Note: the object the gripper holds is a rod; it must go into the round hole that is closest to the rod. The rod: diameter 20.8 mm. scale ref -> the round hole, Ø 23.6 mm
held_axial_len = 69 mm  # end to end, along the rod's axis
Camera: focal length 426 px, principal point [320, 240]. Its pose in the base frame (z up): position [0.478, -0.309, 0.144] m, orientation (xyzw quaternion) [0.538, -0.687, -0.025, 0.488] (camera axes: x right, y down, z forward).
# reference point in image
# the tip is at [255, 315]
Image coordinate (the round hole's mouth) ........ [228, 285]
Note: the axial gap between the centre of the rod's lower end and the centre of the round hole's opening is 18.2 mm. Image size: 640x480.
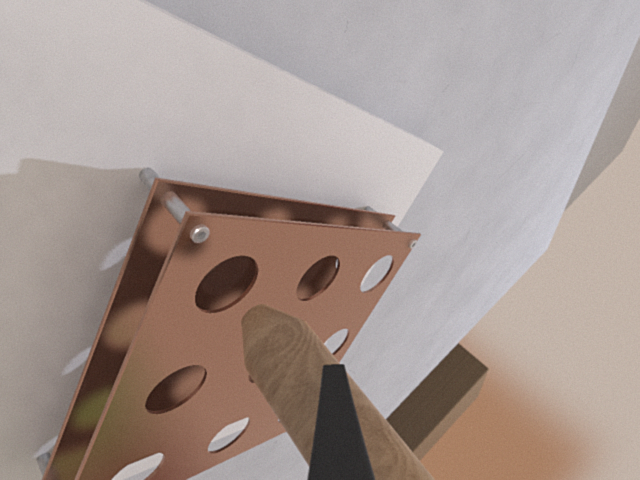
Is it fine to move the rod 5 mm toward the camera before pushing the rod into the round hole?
No. That move goes the wrong way. Swing the rod's rear end 4° right, pivoting on its tip. Shift the rod 5 mm away from the camera. Then push it straight in.

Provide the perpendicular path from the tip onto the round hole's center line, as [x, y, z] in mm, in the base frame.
[-4.4, -1.4, 0.0]

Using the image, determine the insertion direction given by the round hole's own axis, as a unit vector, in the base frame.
[0.00, 0.00, -1.00]

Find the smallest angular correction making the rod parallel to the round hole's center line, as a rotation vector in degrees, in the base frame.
[4, 0, 0]

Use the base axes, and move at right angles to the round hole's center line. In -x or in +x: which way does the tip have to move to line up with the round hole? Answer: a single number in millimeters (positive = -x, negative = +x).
+4

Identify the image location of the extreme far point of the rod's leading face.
[260, 322]

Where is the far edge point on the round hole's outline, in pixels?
[241, 300]

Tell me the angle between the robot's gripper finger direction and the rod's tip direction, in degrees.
38°

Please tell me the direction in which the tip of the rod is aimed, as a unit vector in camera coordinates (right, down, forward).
[-0.59, -0.59, 0.55]

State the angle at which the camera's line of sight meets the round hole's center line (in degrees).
54°

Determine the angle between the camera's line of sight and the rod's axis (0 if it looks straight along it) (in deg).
59°

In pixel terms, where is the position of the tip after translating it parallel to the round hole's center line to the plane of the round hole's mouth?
[222, 278]

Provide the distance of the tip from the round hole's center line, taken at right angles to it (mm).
5 mm
